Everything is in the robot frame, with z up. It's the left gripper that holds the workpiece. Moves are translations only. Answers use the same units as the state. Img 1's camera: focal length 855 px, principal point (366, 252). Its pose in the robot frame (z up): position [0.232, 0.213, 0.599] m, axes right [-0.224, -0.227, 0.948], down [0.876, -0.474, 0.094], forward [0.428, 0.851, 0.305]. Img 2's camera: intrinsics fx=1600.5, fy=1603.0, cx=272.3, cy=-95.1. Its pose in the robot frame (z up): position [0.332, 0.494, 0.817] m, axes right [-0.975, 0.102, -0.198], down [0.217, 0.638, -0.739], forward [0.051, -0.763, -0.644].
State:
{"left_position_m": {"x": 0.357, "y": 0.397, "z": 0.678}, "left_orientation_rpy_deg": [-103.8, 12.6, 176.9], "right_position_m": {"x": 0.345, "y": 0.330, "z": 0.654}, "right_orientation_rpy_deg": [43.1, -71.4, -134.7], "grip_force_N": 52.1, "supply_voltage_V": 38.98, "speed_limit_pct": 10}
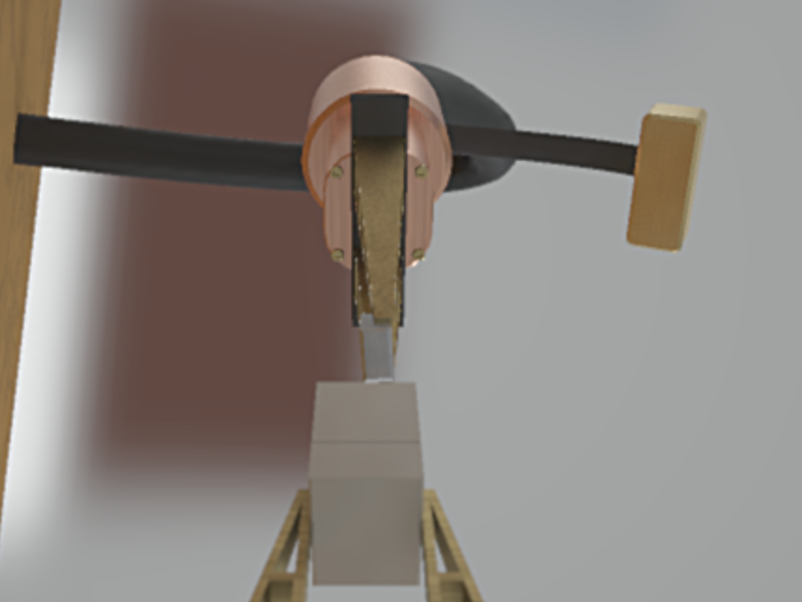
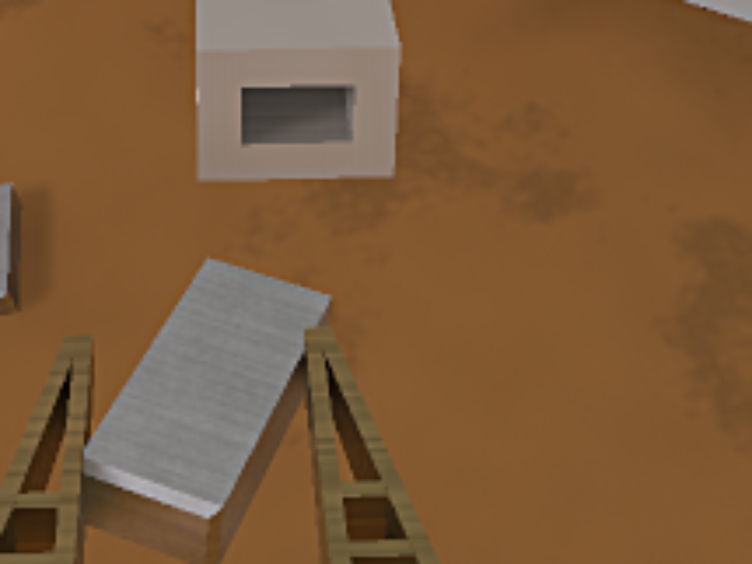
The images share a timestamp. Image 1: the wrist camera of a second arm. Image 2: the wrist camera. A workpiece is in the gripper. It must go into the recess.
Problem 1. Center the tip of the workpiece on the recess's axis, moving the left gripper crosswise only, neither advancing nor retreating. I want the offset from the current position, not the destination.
{"x": -0.005, "y": 0.001, "z": -0.004}
